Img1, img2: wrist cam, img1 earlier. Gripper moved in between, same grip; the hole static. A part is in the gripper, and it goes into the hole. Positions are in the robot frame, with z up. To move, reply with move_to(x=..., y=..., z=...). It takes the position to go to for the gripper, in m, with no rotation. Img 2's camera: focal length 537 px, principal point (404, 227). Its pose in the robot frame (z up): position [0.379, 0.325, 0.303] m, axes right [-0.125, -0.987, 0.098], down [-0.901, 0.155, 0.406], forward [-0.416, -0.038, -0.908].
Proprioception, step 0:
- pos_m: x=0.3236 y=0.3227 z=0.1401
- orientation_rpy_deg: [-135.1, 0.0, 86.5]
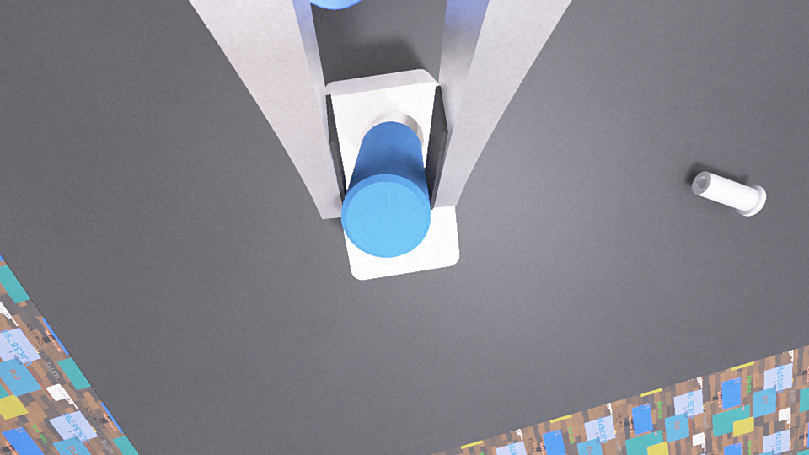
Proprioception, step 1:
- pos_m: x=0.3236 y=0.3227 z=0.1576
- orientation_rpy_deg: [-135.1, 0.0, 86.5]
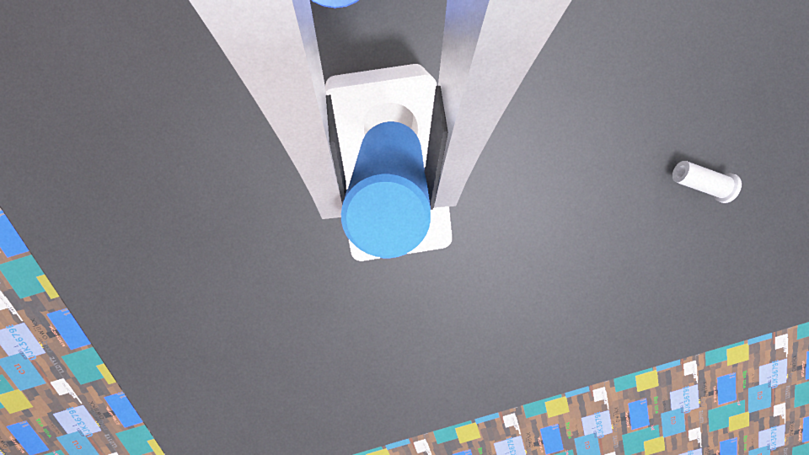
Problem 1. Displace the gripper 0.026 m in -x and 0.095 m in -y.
move_to(x=0.2976, y=0.2277, z=0.1576)
